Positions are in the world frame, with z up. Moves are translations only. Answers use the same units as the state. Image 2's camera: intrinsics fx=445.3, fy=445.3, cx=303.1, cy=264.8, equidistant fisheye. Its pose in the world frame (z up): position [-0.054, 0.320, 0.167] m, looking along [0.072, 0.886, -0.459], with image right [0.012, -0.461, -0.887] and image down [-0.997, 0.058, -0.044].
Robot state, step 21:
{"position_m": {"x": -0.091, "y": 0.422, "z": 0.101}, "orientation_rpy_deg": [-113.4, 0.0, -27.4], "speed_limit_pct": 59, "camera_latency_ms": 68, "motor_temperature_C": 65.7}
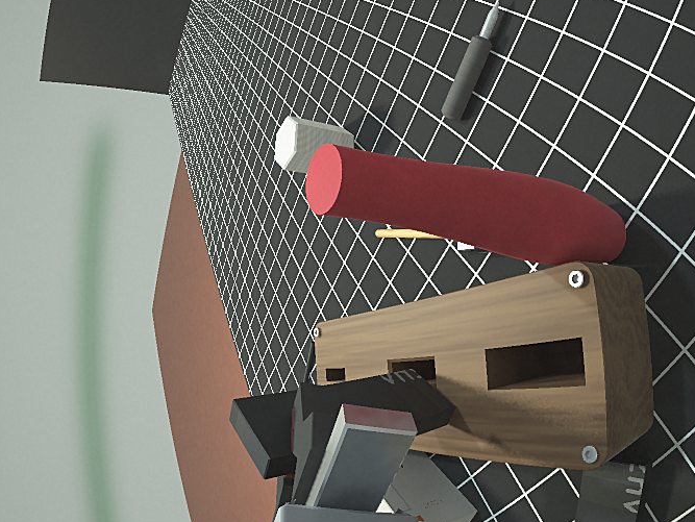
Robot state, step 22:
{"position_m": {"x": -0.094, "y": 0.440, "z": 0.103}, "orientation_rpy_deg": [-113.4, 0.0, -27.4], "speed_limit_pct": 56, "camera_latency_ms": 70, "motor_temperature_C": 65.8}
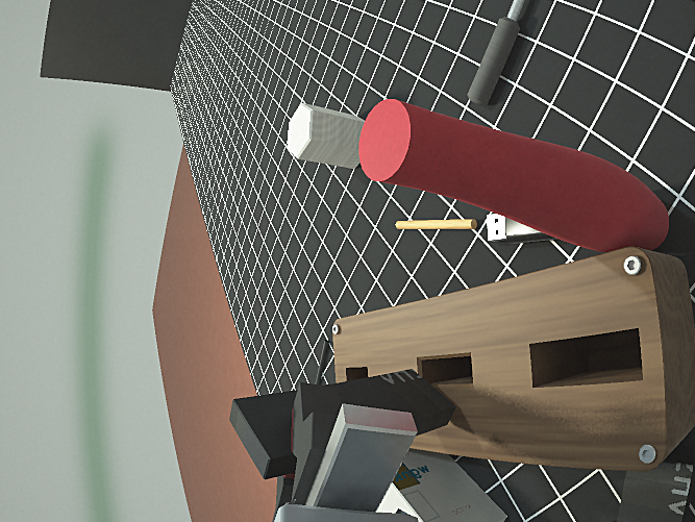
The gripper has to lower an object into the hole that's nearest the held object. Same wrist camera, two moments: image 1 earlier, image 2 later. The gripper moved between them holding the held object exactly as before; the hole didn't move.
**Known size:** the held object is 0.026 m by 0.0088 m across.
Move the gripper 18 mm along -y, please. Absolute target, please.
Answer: {"x": -0.094, "y": 0.422, "z": 0.103}
